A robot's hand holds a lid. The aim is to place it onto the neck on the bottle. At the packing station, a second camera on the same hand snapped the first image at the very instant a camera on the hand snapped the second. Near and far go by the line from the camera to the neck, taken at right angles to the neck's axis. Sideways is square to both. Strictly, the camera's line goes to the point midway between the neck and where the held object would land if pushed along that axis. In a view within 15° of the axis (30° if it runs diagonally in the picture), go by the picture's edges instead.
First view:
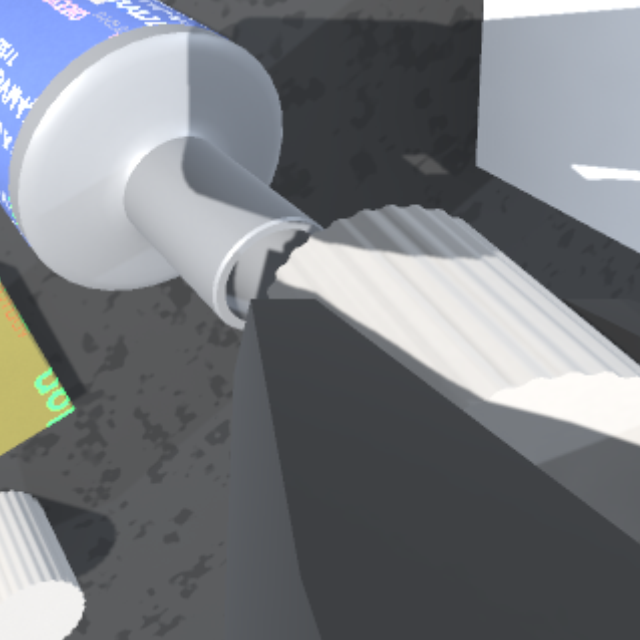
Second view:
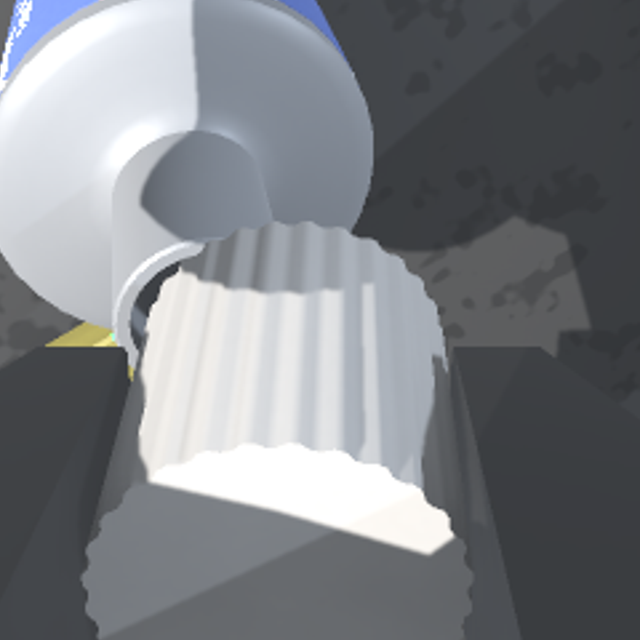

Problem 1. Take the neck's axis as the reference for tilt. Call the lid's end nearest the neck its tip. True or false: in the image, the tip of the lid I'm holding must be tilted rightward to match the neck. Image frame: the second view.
False

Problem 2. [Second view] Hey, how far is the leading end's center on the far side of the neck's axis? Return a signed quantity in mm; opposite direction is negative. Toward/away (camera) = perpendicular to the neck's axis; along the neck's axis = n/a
-0.5

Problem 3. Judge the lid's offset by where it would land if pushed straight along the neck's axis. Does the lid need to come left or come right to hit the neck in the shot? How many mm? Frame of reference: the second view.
Left, 6.1 mm

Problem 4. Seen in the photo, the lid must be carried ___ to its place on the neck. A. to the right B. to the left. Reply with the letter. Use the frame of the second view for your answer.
B
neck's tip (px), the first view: (274, 276)
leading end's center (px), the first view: (376, 298)
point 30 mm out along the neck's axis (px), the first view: (599, 568)
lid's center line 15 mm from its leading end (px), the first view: (499, 434)
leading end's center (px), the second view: (294, 346)
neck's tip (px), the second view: (205, 317)
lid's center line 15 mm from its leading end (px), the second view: (282, 527)
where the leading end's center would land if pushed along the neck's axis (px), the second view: (281, 292)
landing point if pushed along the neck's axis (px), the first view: (326, 258)
